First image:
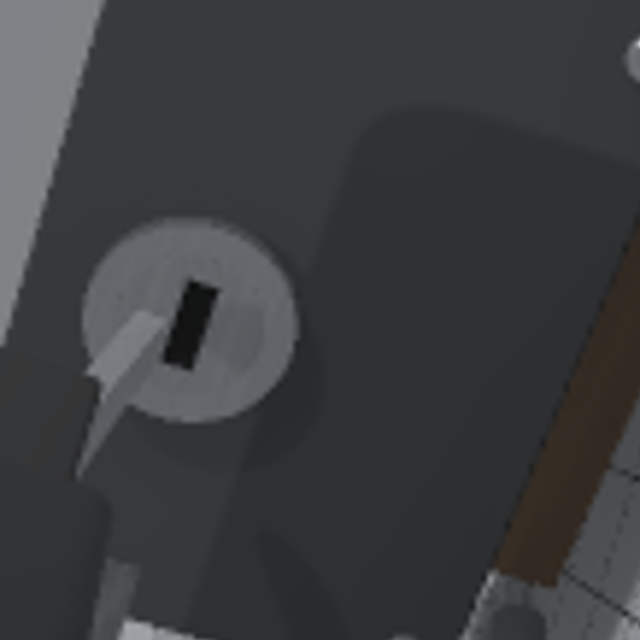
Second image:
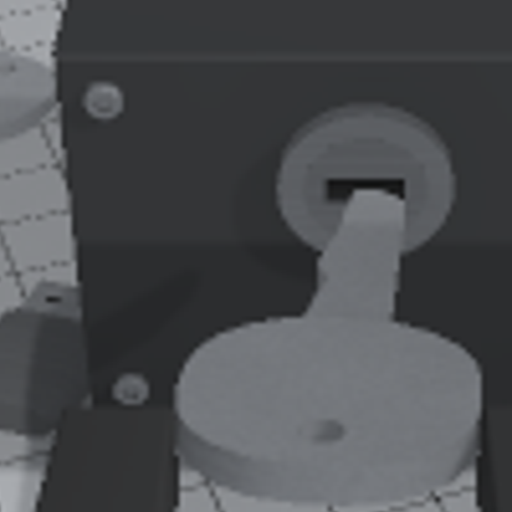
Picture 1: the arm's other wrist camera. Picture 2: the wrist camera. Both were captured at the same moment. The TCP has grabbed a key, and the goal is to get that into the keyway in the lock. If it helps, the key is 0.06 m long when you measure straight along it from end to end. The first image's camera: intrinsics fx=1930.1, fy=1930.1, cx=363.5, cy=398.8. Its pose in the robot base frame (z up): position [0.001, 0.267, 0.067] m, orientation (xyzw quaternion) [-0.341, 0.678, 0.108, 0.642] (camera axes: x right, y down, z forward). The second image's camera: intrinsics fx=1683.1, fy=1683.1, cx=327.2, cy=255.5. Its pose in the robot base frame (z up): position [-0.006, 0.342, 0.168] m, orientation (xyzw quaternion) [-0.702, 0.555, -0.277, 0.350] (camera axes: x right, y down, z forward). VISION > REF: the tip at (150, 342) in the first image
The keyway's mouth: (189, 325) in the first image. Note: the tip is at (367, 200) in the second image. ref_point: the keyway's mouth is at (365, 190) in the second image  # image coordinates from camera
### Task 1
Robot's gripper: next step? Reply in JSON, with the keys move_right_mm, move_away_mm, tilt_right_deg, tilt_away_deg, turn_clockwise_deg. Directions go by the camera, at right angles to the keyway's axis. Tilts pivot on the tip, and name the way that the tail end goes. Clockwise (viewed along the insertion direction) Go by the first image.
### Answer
{"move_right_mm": 3.3, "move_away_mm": 0.5, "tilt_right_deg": 13, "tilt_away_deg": -4, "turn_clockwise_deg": 0}
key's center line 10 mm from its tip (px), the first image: (114, 386)
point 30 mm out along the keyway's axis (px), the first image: (167, 464)
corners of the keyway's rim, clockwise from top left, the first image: (187, 278), (220, 288), (192, 371), (159, 361)
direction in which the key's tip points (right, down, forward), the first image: [0.22, -0.41, 0.88]
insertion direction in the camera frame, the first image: [-0.02, -0.41, 0.91]
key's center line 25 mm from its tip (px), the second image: (349, 296)
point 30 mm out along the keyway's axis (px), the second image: (370, 358)
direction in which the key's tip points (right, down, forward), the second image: [0.09, -0.41, 0.91]
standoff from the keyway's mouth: 7 mm
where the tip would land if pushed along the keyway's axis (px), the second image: (366, 166)
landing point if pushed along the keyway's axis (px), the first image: (156, 314)
